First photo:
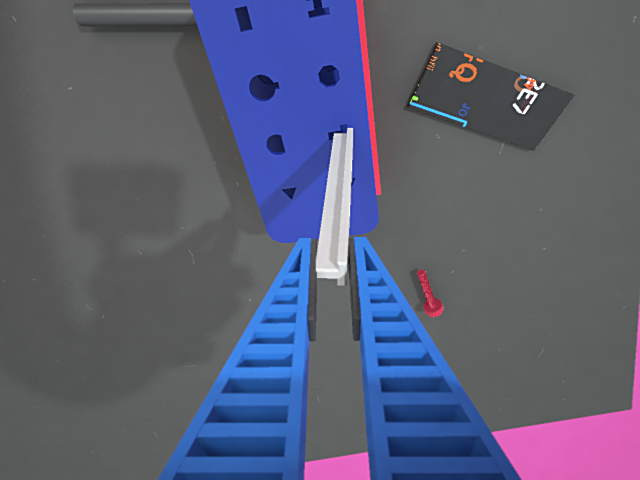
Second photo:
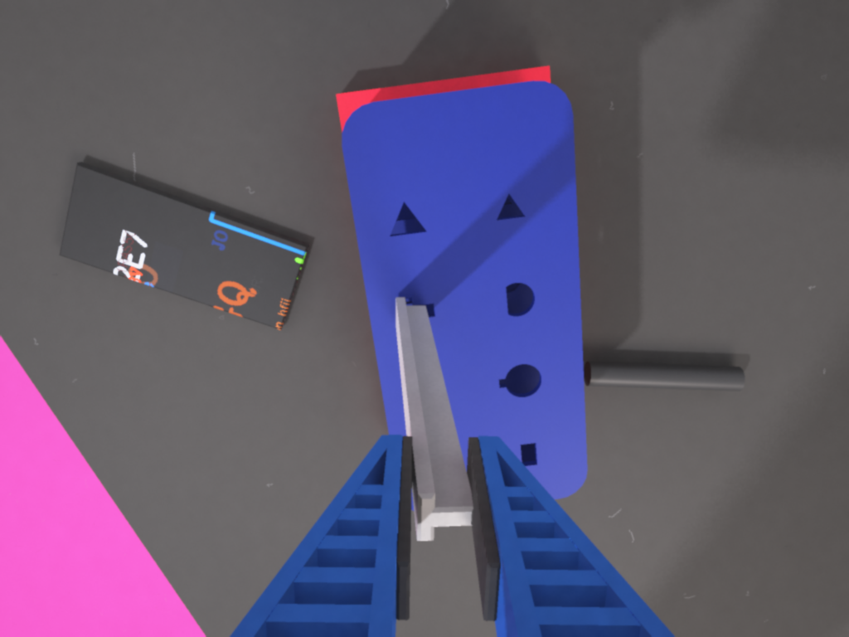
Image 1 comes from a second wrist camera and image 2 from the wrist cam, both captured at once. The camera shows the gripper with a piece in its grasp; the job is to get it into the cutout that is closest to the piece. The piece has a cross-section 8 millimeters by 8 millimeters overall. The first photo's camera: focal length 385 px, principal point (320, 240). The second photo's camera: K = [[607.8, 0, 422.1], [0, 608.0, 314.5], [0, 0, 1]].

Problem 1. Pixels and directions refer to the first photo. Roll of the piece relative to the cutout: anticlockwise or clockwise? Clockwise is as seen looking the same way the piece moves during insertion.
Clockwise
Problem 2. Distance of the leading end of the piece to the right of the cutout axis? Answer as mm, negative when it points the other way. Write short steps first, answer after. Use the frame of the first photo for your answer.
Tip at (343, 136), cutout at (338, 135)
Gap along the axis ≈ 0.4 mm
Pushed straight in, it lands at (343, 136)
Its miss has a component of 5.2 px to the right
Scale that way ≈ 2.35 px/mm
Offset = 5.2 / 2.35 = 2.2 mm
Answer: 2.2
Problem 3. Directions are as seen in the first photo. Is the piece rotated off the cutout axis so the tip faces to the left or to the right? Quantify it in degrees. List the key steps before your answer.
Tip at (343, 136)
50 mm back along its center line: (337, 199)
If it were straight, that would be at (346, 201)
The difference has a component of 8.4 px to the left
At about 3.08 px/mm, that's 8.4 / 3.08 = 2.7 mm
Its rear end leans asin(2.7 / 50) = 3° that way, so its tip points to the right
Answer: Right, 3°
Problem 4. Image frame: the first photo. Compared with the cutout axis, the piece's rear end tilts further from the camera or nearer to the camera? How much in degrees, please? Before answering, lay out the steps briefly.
If it were straight, the piece would be seen about 24° from end-on
It's seen about 23° from end-on
Its rear end leans 24 - 23 = 1° nearer to the camera, so its tip points further from the camera
Answer: Nearer, 1°
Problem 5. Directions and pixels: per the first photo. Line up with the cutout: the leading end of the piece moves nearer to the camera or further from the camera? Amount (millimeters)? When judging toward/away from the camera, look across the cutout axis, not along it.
Nearer, 0.6 mm
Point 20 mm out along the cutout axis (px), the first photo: (338, 157)
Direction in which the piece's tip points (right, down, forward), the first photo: [0.09, -0.62, 0.78]
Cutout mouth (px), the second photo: (418, 312)
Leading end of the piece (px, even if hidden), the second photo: (410, 310)
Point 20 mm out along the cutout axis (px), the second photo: (420, 339)
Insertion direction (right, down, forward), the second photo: [-0.02, -0.33, 0.94]
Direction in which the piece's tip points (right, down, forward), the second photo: [-0.08, -0.35, 0.94]
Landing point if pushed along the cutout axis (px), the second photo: (410, 310)
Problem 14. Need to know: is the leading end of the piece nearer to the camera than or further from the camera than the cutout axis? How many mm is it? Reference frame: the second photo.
Nearer, 0.6 mm
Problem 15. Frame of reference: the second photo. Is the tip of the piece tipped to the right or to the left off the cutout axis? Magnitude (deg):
Left, 3°
